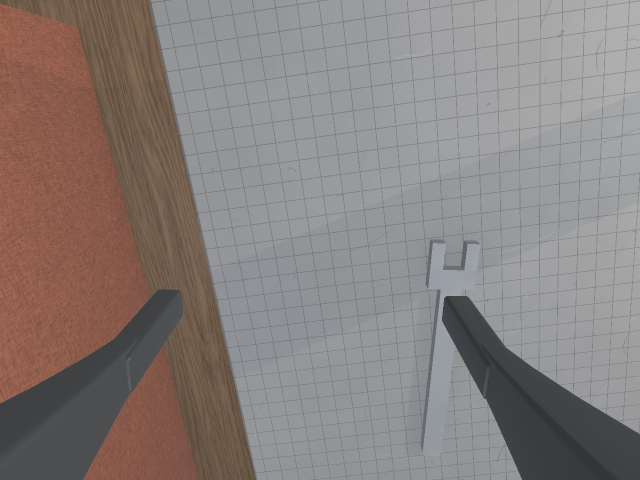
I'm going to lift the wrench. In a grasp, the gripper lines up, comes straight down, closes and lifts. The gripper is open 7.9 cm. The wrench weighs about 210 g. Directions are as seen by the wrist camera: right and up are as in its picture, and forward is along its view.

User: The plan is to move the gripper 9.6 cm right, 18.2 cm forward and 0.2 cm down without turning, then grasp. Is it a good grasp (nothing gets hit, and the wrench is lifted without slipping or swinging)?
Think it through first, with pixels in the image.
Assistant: Open fingertips: (396, 269) and (508, 271)
Their height above the table: 0.6 cm
Way in: clear.
The fingers overlap it by 0.3 cm from their tips.
Width at the pads: 3.2 cm
Once gripped, the pads press on it head-on.
Weight: about 210 g
Center of mass: (442, 345), 6.1 cm horizontally from the middle of where it's gripped
The pads can hold that.
Answer: Yes
